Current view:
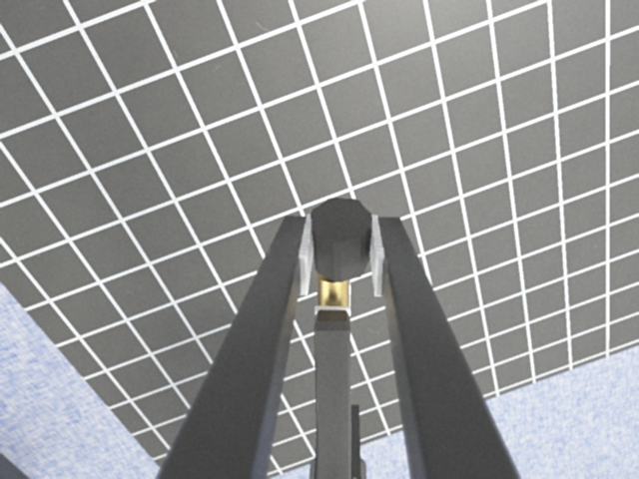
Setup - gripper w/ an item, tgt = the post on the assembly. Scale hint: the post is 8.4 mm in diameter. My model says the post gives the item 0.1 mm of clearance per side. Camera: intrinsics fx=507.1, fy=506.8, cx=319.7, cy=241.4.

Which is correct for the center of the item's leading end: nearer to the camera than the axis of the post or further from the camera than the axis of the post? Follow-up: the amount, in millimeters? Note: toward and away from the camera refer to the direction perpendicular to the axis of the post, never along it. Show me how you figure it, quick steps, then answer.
Leading end at (341, 260), post at (332, 272)
Gap along the axis ≈ 3.8 mm
Pushed straight on, it lands at (341, 272)
Its miss has a component of 0.2 px further from the camera
Scale that way ≈ 2.35 px/mm
Offset = 0.2 / 2.35 = 0.1 mm
So: further, 0.1 mm

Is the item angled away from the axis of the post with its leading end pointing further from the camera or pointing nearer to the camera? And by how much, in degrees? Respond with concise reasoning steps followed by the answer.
Leading end at (341, 260)
10 mm back along its center line: (341, 233)
If it were straight, that would be at (341, 225)
The difference has a component of 6.4 px nearer to the camera
At about 2.22 px/mm, that's 6.4 / 2.22 = 2.9 mm
Its back end leans asin(2.9 / 10) = 17° that way, so its leading end points further from the camera
So: further, 17 deg

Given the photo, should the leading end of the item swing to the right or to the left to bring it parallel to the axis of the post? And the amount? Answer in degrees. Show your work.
Leading end at (341, 260)
10 mm back along its center line: (341, 233)
If it were straight, that would be at (341, 225)
The difference has a component of 0.6 px to the left
At about 4.24 px/mm, that's 0.6 / 4.24 = 0.1 mm
Its back end leans asin(0.1 / 10) = 1° that way, so its leading end points to the right
So: left, 1 deg
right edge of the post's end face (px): (349, 272)
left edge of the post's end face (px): (316, 272)
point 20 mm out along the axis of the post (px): (331, 203)
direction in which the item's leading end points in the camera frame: [0.04, 0.65, 0.76]
